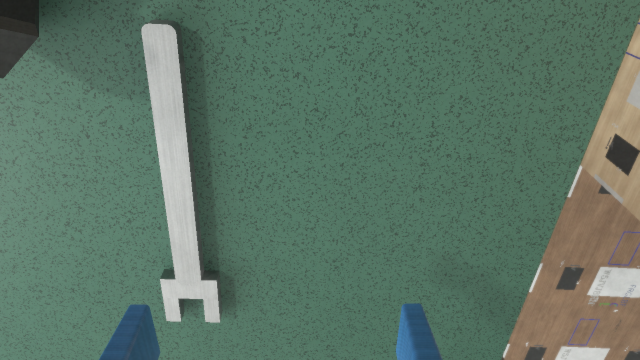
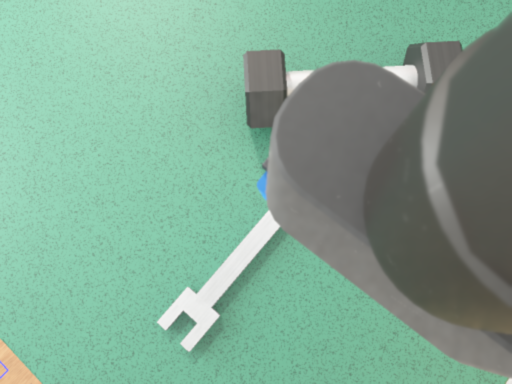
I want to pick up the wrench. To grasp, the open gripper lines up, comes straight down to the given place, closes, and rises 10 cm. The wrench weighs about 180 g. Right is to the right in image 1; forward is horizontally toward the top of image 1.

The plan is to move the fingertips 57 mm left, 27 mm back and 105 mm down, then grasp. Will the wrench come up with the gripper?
Yes

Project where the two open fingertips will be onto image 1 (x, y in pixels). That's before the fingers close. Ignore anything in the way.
[112, 210] and [251, 210]
